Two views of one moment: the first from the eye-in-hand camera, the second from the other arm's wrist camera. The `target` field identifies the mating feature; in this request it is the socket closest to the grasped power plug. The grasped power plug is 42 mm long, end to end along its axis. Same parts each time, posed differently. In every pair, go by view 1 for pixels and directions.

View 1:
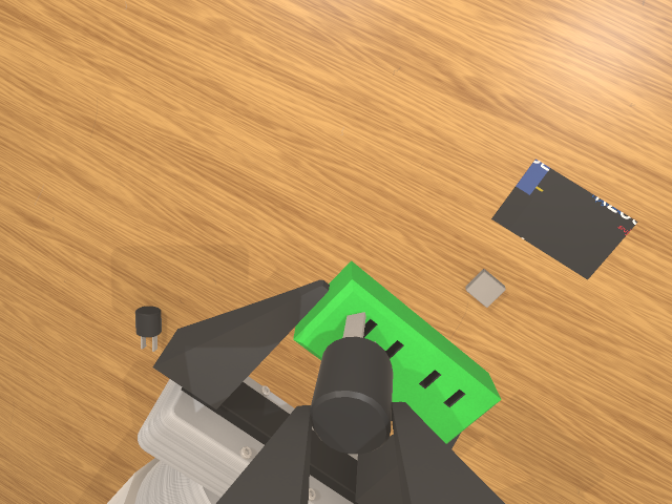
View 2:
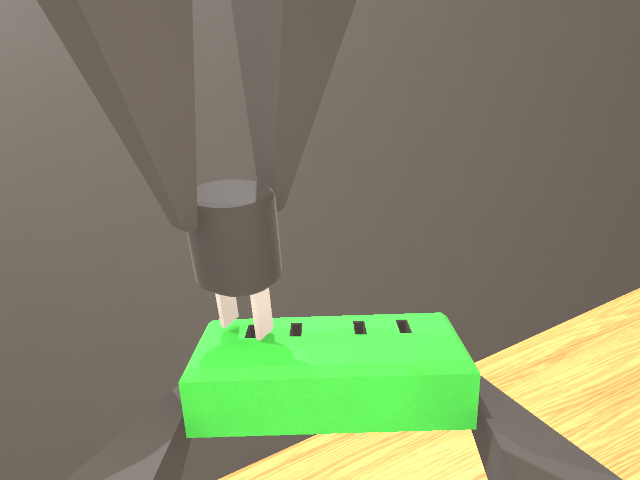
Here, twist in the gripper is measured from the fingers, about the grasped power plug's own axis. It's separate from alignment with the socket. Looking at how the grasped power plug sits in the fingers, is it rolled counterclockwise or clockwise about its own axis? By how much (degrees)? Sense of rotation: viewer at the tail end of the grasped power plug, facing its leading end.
counterclockwise, 16°

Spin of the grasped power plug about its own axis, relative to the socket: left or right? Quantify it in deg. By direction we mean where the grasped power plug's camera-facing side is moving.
right, 30°

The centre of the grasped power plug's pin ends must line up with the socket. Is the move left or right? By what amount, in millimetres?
right, 5.5 mm

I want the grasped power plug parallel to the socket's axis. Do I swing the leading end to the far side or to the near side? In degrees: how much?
far side, 6°

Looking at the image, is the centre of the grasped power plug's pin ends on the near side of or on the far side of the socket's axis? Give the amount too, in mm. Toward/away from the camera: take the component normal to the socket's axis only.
near side, 5.4 mm

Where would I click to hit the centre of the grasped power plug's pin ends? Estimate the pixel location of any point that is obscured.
[362, 329]

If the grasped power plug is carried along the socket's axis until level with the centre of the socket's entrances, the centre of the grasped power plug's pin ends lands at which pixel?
[362, 328]

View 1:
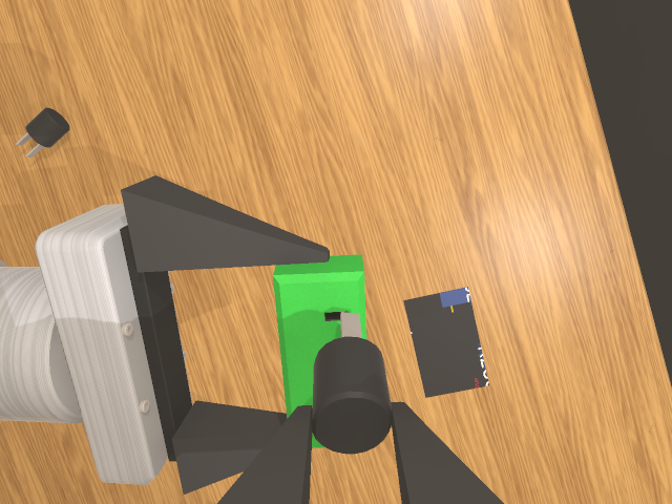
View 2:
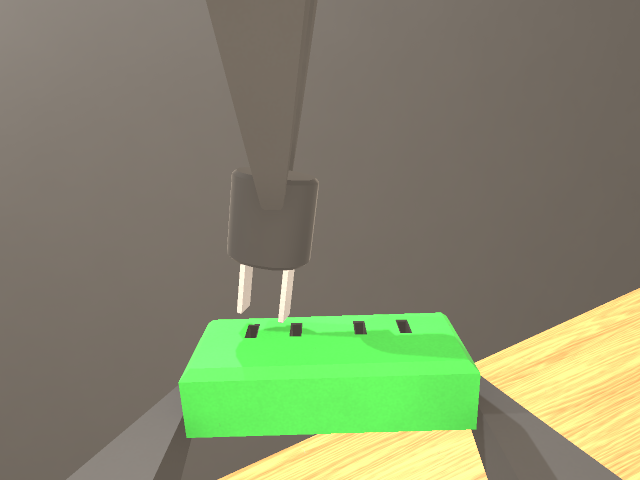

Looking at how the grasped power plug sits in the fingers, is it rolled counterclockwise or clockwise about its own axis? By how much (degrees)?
clockwise, 14°

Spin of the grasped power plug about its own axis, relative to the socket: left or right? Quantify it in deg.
right, 14°

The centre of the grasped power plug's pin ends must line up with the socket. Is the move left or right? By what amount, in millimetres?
left, 2.9 mm

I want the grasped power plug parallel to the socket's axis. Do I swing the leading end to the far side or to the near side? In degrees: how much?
far side, 9°

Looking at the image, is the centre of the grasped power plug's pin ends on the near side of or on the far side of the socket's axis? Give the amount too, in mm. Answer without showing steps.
near side, 3.4 mm

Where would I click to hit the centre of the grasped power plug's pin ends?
[345, 329]

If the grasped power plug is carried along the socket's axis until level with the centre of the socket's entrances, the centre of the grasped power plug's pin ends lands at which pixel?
[345, 323]

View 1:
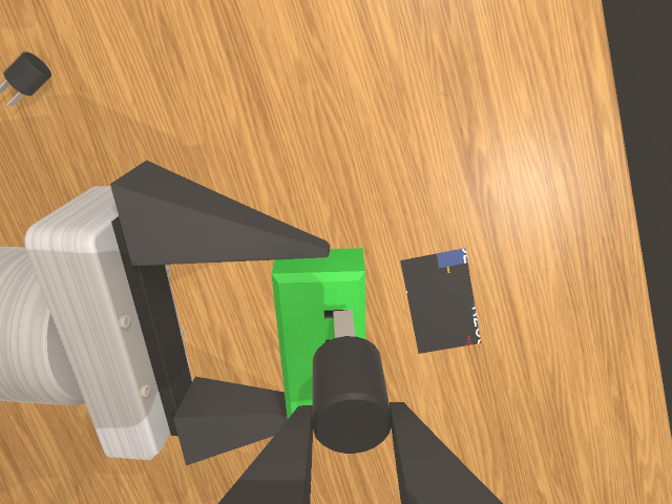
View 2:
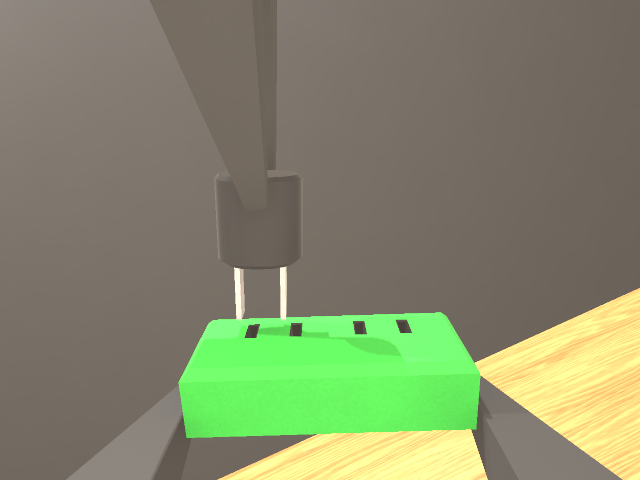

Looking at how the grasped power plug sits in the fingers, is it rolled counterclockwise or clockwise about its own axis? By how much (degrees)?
0°

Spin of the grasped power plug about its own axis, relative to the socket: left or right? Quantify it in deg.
left, 1°

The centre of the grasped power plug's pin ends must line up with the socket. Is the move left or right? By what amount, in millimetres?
left, 2.4 mm

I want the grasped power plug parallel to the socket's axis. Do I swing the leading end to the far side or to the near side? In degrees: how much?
far side, 2°

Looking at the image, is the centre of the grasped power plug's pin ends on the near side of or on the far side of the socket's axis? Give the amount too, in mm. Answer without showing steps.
near side, 3.5 mm

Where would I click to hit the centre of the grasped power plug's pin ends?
[343, 326]

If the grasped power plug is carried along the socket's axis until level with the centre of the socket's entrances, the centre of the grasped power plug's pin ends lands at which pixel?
[343, 320]

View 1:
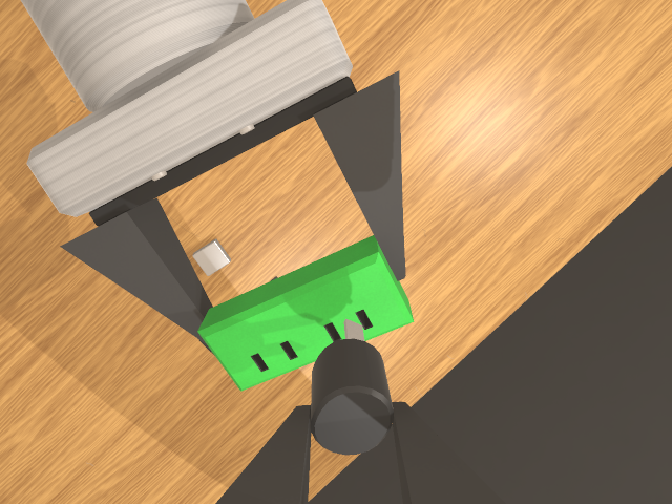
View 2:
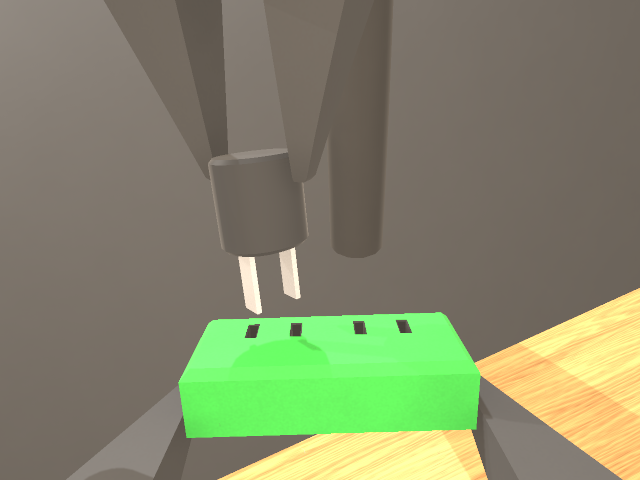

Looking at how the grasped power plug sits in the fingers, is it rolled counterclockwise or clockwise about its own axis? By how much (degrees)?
clockwise, 28°

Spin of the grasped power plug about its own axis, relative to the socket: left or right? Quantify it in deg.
left, 38°

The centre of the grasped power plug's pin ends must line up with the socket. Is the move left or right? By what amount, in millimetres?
right, 1.3 mm

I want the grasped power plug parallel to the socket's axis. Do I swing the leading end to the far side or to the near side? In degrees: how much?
near side, 1°

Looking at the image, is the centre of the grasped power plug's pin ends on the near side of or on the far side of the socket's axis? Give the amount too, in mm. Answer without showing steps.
near side, 1.2 mm

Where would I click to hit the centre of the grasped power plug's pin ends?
[344, 337]

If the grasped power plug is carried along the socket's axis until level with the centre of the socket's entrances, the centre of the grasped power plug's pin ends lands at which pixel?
[345, 323]
